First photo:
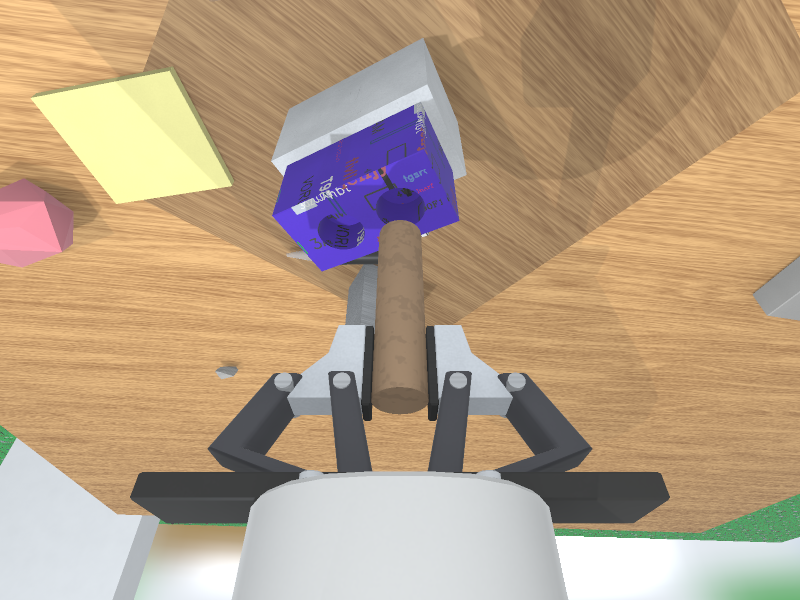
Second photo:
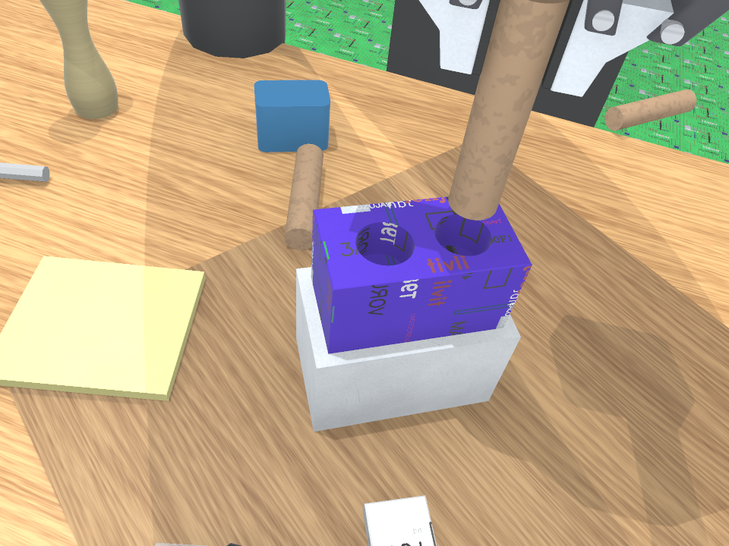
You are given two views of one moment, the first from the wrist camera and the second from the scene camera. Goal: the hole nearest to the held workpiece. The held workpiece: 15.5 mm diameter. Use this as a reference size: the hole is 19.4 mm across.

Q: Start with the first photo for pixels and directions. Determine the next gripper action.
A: It's lined up and straight, so guide it straight in.
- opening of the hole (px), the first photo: (400,208)
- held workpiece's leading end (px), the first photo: (400,236)
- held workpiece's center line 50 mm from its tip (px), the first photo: (400,349)
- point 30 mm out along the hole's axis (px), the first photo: (400,262)
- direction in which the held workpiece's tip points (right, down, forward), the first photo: [0.00, -0.76, 0.65]
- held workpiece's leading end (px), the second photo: (472,202)
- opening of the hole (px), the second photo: (463,234)
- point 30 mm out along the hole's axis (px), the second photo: (484,164)
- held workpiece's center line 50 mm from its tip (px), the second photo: (517,56)
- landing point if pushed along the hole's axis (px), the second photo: (462,236)
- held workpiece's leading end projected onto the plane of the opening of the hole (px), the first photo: (400,210)
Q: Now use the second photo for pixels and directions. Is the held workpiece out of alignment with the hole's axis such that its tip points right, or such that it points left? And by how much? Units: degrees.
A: right, 0.1°
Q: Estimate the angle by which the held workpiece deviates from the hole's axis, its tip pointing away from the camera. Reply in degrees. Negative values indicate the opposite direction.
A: 0.1
